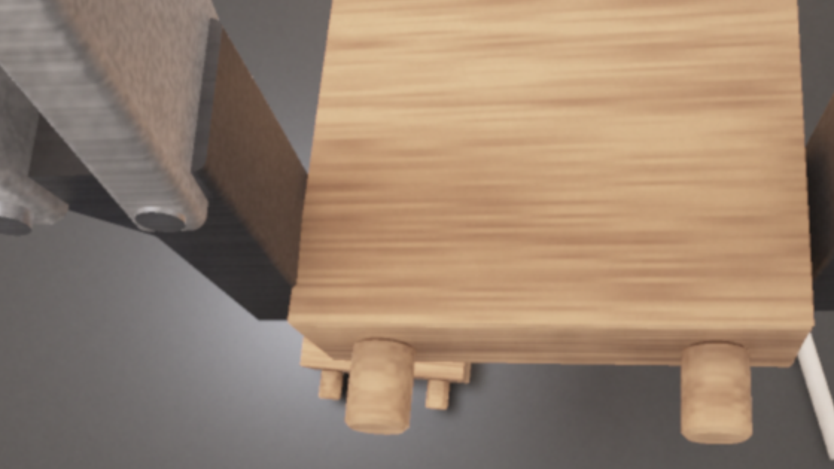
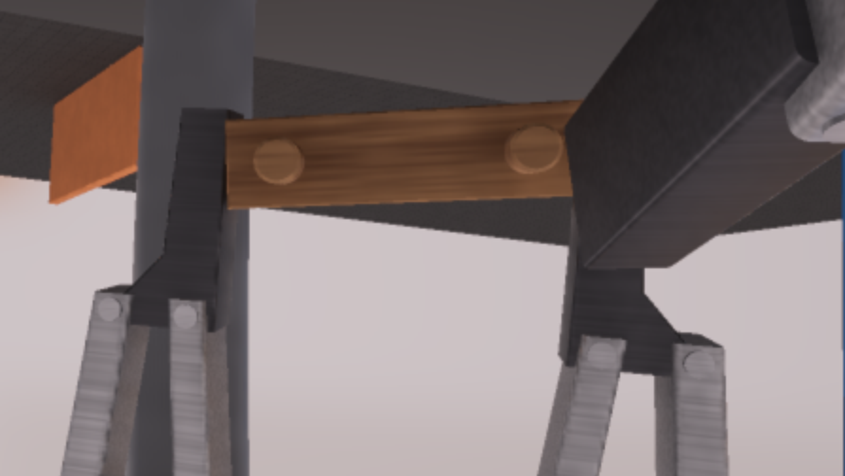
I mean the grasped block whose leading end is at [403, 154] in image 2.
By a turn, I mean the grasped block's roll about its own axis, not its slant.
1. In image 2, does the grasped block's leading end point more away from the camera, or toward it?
toward

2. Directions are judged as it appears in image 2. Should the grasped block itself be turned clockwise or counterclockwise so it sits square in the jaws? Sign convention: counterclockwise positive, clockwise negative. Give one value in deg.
-6
